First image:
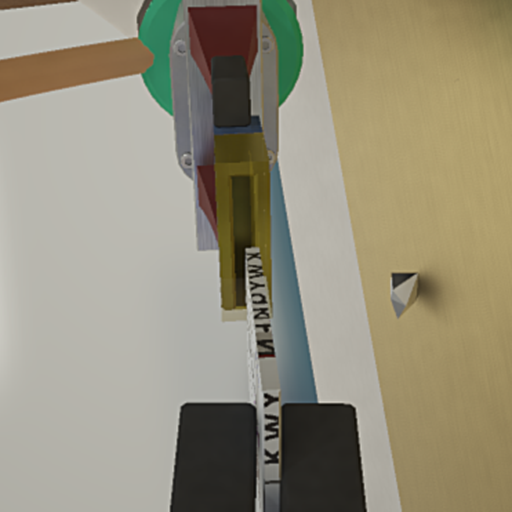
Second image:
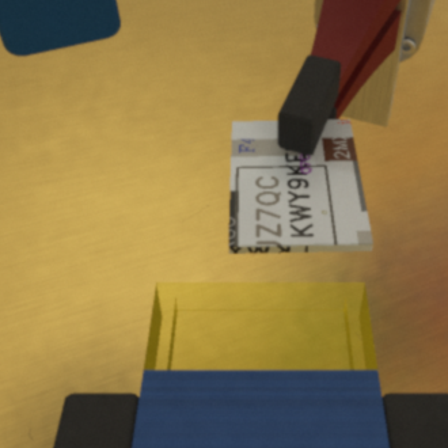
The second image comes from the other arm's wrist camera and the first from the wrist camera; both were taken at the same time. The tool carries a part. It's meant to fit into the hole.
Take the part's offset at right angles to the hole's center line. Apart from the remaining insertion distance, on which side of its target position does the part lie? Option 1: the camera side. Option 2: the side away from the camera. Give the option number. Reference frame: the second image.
2
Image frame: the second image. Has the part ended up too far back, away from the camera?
Yes
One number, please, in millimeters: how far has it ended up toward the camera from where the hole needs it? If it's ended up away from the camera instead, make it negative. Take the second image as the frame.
-1 mm
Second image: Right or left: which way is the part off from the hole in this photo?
It's off to the right.
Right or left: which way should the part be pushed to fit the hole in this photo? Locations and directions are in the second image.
It should be pushed to the left.
